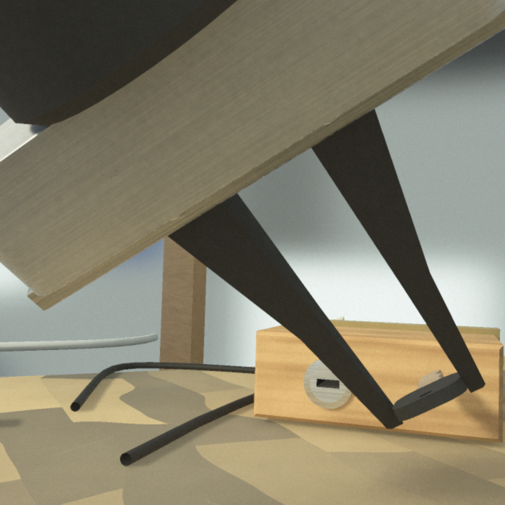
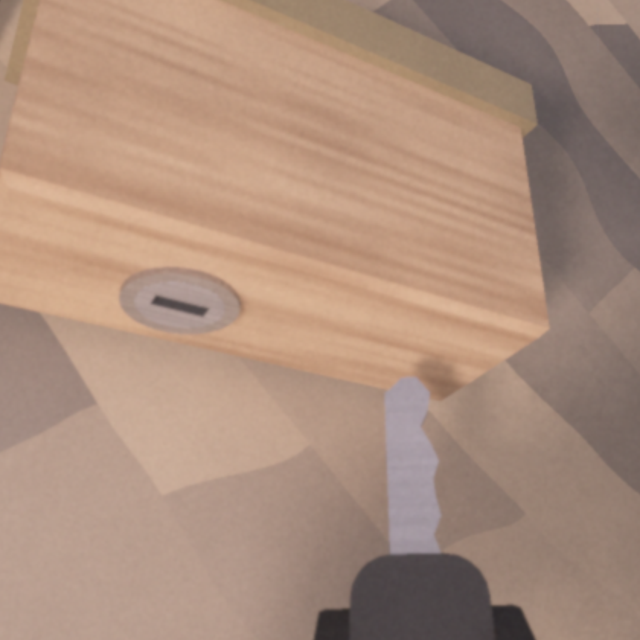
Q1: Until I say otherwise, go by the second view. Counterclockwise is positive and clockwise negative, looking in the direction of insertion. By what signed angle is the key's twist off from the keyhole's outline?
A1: +30°
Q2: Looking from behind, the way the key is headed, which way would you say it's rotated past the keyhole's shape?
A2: Counterclockwise.
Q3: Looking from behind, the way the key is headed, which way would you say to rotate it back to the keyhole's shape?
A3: Clockwise.
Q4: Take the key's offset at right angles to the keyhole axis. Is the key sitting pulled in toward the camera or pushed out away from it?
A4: Pushed out away from the camera, 10 mm.
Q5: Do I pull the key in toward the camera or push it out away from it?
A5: Pull it in toward the camera, 10 mm.
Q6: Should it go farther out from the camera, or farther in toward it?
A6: Farther in toward the camera, 10 mm.
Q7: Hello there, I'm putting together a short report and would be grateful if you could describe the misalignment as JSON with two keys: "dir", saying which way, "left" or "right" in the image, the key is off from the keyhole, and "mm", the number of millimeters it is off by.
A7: {"dir": "right", "mm": 39}
